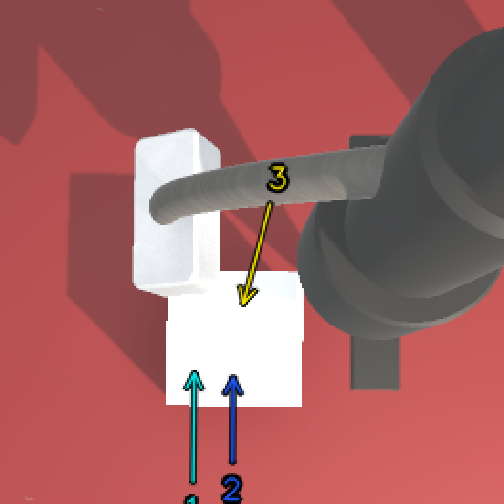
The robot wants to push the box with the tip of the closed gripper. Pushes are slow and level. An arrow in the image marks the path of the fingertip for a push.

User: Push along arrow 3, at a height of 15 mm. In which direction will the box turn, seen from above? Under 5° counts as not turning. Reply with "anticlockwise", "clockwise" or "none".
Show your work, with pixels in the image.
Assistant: The push goes from [270, 203] to [243, 303].
In the image, it goes mostly down.
The center of mass is at [233, 342].
The push's line passes through the center of mass.
Pushing down, through the center of mass, slides it with almost no turn.
Answer: none
